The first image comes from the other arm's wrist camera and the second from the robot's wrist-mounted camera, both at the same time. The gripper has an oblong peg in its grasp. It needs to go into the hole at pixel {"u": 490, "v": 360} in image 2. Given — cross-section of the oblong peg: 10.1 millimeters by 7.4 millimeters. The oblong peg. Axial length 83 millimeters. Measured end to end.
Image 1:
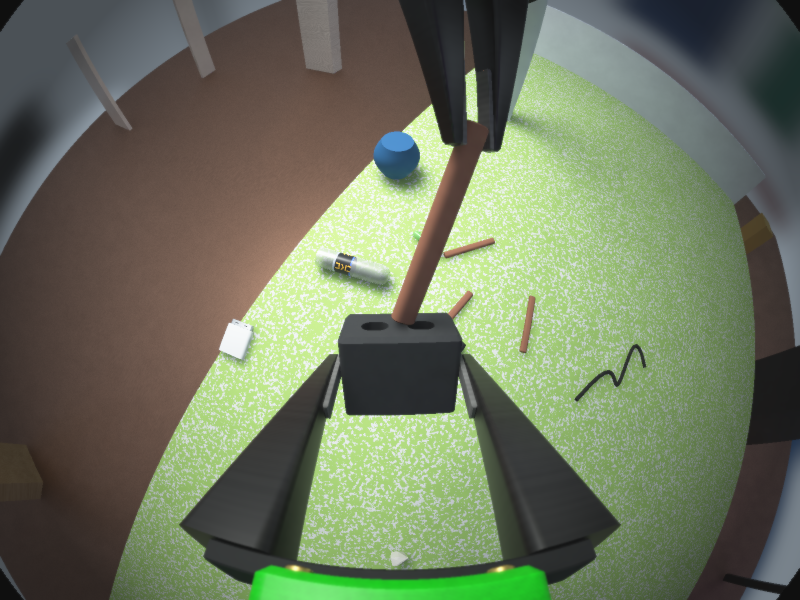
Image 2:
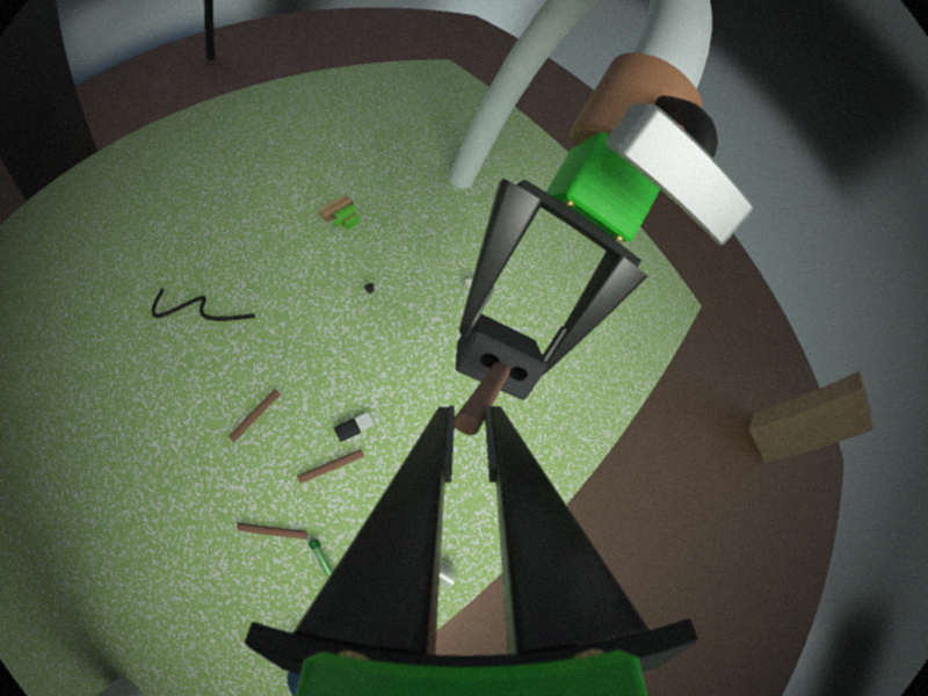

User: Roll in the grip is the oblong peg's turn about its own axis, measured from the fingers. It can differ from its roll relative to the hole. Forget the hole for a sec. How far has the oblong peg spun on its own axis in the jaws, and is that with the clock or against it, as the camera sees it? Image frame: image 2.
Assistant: 23.3 degrees with the clock

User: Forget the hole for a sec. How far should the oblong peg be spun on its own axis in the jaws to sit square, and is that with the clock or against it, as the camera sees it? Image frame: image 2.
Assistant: 23.3 degrees against the clock

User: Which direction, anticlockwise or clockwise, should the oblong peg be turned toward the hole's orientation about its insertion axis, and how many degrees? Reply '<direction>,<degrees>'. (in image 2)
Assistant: clockwise,6.1

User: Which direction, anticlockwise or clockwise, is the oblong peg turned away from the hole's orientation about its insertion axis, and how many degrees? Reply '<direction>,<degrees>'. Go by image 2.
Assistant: anticlockwise,6.1

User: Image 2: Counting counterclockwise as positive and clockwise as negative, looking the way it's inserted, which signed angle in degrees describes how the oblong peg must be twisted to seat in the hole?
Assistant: -6.1°

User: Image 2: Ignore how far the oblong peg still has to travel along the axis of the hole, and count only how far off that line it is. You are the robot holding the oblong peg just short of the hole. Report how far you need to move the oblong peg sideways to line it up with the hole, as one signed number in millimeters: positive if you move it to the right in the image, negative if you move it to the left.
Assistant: -6 mm

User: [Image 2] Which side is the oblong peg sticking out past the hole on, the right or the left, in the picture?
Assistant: right

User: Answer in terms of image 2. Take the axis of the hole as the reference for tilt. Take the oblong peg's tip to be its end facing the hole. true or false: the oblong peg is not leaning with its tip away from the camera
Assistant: false

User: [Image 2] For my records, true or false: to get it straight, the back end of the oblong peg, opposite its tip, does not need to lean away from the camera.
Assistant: False

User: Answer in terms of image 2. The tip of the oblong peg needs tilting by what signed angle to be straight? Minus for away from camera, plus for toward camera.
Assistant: +16.0°

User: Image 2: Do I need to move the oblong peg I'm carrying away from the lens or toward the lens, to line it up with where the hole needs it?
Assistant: I need to move it toward the lens.

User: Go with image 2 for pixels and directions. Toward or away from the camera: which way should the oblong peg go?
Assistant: Toward the camera

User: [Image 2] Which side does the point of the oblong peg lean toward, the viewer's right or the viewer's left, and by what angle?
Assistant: The viewer's right, 11.5°

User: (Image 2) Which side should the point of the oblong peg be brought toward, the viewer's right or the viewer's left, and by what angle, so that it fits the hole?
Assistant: The viewer's left, 11.5°
